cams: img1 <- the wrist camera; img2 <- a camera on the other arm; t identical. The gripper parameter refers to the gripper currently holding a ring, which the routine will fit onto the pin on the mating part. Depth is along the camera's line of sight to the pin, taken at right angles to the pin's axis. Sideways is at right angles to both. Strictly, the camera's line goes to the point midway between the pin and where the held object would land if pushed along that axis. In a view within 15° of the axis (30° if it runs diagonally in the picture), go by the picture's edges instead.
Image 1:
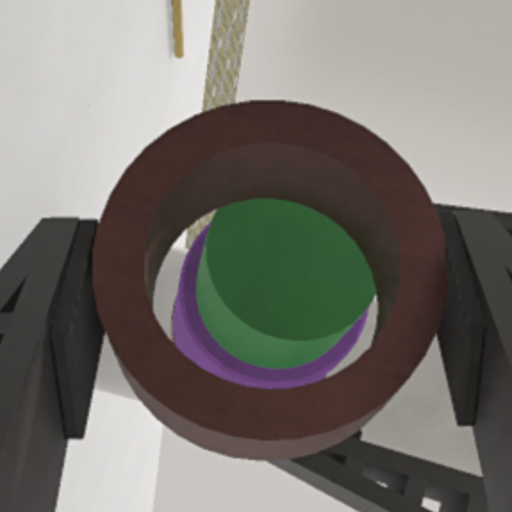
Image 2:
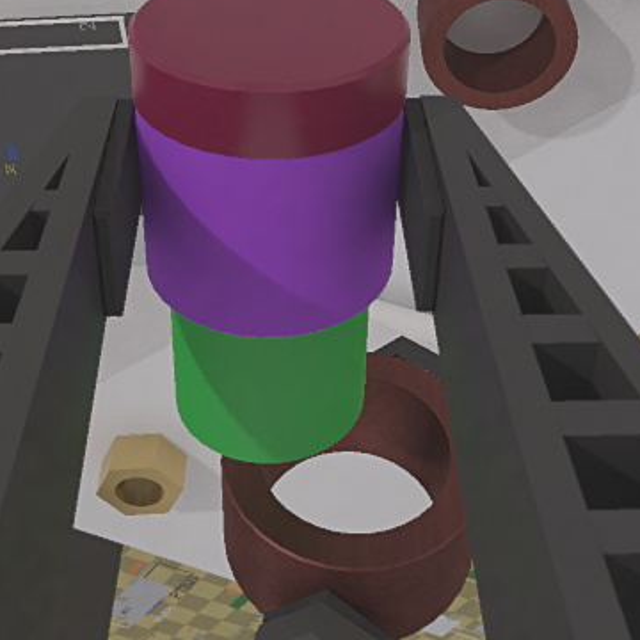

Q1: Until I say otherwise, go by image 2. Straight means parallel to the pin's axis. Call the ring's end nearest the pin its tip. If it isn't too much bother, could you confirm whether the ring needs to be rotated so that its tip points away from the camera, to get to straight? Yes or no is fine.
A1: Yes
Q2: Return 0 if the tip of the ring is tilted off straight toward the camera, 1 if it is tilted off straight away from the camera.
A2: 0
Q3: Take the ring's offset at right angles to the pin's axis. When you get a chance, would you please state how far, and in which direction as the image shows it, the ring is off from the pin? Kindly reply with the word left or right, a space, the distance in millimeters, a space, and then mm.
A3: right 11.3 mm
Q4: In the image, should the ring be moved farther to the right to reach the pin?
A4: No
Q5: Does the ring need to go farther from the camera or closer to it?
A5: Closer to the camera, by 2.9 mm.
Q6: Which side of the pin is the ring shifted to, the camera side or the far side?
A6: The far side, 2.9 mm.
